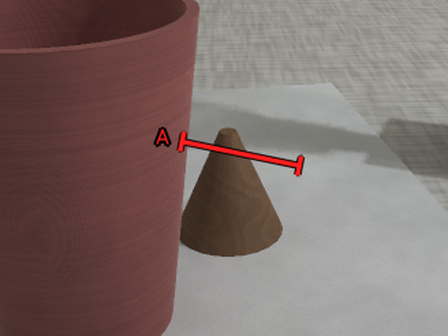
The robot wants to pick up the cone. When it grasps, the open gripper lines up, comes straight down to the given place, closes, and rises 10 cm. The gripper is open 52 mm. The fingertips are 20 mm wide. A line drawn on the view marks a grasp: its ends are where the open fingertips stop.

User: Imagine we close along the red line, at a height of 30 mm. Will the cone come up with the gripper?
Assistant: Yes.
